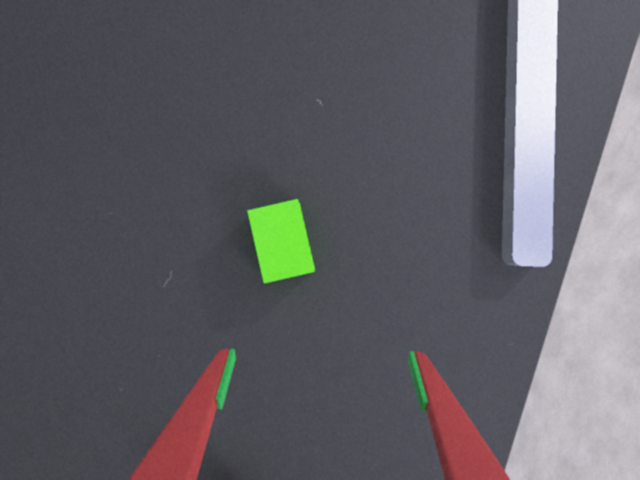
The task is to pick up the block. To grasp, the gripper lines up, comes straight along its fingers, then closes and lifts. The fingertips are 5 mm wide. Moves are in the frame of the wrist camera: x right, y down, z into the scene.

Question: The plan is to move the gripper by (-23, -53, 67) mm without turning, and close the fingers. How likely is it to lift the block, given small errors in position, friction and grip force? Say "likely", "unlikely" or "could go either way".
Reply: could go either way

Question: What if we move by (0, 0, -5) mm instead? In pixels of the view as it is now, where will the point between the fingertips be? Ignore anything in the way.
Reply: (321, 358)

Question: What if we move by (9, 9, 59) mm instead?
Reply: (337, 338)
